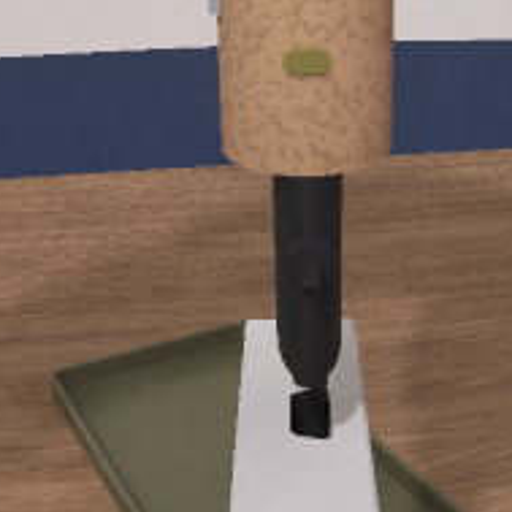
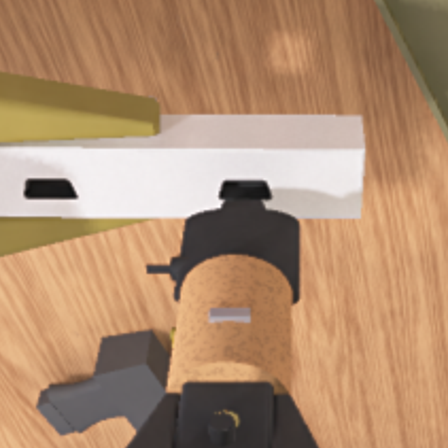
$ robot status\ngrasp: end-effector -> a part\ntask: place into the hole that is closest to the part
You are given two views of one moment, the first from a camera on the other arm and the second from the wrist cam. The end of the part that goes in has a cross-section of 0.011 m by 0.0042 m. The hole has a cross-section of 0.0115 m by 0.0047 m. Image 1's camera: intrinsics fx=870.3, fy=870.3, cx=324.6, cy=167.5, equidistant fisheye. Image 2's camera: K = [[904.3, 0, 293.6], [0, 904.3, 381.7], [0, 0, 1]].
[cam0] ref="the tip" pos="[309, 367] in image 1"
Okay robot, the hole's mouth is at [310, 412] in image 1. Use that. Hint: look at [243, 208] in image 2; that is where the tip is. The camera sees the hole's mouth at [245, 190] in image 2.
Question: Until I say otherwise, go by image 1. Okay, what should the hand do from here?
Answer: It's lined up and straight, so slide it straight in.
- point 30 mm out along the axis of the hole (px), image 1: [307, 206]
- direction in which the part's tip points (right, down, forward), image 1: [0.00, 0.94, 0.34]
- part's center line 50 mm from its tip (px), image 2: [231, 367]
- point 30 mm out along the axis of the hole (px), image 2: [239, 272]
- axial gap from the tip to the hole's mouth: 7.3 mm
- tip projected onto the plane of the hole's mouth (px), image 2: [244, 190]
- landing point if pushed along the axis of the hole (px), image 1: [310, 412]
